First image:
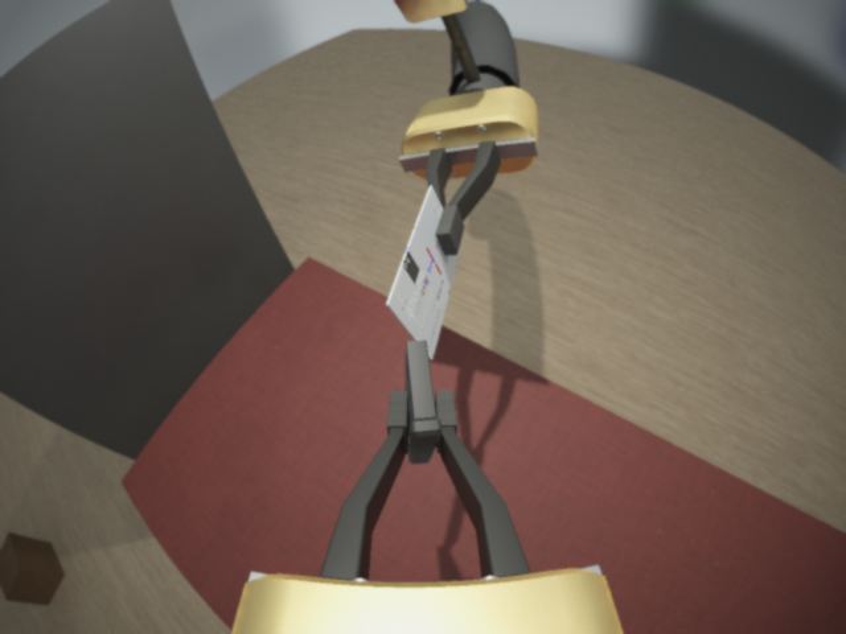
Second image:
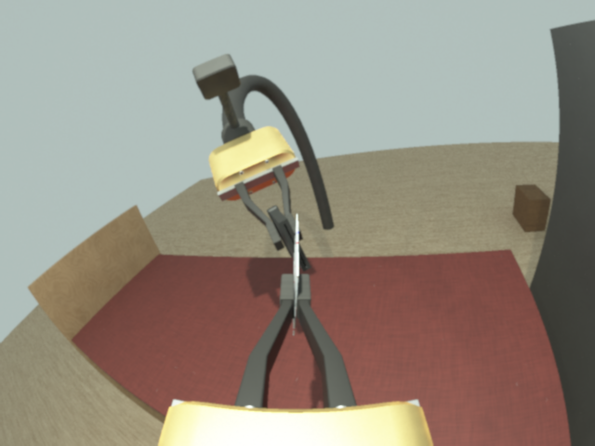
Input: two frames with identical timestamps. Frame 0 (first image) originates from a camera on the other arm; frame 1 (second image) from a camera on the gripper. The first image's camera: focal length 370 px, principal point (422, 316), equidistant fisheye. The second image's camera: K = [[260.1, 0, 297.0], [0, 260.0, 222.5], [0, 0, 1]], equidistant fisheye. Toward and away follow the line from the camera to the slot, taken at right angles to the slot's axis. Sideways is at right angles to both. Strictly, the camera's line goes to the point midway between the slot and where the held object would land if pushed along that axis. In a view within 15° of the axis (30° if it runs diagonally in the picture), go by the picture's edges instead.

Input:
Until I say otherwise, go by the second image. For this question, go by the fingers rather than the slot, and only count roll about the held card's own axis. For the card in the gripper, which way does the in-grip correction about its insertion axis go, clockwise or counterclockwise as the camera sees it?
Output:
counterclockwise

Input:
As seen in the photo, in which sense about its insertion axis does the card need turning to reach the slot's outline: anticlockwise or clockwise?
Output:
anticlockwise

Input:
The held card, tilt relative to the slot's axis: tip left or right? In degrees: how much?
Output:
right, 19°

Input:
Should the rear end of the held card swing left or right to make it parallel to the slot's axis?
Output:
right

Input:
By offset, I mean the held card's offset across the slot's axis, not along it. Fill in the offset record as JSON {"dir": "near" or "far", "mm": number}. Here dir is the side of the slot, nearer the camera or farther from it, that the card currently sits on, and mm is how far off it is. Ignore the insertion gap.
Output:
{"dir": "near", "mm": 12.9}

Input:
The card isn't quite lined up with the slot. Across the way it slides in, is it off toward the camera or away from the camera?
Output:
toward

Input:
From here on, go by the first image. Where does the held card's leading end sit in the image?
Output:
(411, 336)

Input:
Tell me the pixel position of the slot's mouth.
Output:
(414, 370)

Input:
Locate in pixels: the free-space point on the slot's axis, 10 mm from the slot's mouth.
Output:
(412, 353)

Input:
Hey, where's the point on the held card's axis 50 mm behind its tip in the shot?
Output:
(434, 260)

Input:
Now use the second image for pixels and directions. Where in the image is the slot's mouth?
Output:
(296, 246)

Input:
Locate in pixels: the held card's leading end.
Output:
(295, 241)

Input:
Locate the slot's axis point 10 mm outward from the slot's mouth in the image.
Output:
(299, 251)

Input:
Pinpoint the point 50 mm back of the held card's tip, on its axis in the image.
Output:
(295, 274)

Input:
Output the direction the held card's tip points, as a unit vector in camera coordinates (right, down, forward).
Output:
[-0.01, -0.44, 0.90]

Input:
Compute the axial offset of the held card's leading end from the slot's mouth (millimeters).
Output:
12.9 mm

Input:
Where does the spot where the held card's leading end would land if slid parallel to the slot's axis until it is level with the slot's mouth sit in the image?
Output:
(291, 236)

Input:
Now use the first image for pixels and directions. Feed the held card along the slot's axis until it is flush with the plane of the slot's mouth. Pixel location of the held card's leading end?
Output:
(414, 359)
